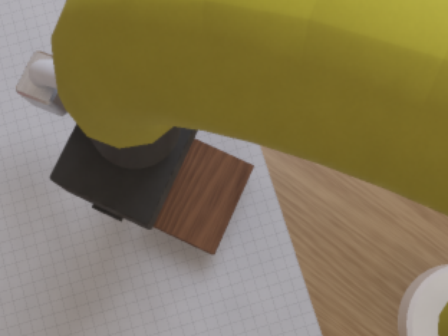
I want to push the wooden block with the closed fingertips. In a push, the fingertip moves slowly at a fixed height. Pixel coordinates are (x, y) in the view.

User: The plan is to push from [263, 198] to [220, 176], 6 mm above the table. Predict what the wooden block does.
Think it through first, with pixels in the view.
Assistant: In the view, it goes mostly left.
The center of mass is at [200, 196].
The push's line passes above the center of mass.
Pushing left, above the center of mass, turns it counterclockwise.
Answer: It slides, and turns counterclockwise by about 25° (seen from above).
